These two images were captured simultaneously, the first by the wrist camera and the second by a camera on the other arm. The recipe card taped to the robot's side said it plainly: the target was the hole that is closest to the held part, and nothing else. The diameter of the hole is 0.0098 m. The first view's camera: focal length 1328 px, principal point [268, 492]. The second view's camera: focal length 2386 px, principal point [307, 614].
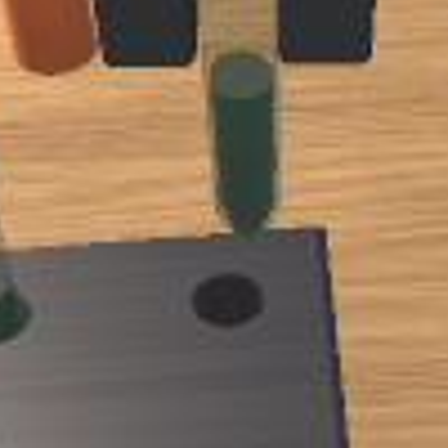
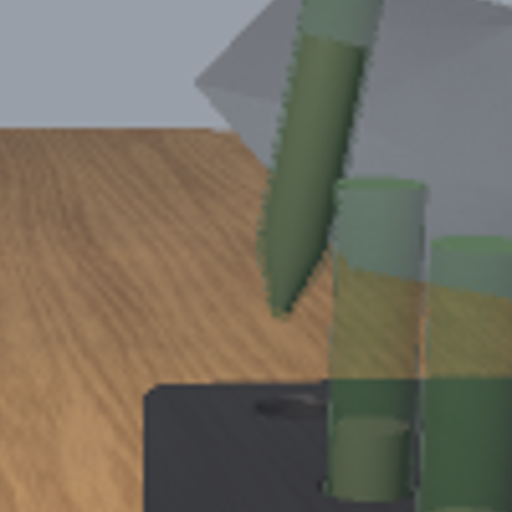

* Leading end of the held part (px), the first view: [249, 238]
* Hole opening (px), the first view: [228, 299]
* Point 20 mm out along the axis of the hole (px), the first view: [216, 186]
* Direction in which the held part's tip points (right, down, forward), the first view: [0.02, 0.44, 0.90]
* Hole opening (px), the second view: [297, 407]
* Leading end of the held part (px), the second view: [279, 317]
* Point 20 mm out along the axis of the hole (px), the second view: [302, 226]
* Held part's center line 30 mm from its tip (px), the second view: [334, 43]
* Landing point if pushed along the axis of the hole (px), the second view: [277, 400]
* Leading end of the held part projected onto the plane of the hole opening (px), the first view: [254, 289]
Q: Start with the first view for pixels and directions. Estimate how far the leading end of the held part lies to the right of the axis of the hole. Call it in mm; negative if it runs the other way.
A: +3.6
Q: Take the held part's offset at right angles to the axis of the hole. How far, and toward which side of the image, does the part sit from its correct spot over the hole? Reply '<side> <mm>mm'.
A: right 3.6mm
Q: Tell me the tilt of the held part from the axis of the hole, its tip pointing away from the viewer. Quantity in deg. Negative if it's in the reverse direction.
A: +11
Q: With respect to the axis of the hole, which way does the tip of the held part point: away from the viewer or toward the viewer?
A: Away
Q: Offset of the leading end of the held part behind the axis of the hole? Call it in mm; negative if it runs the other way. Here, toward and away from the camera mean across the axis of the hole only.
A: +1.4
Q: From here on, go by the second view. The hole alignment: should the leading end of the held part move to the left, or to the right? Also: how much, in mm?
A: Right, 2.2 mm
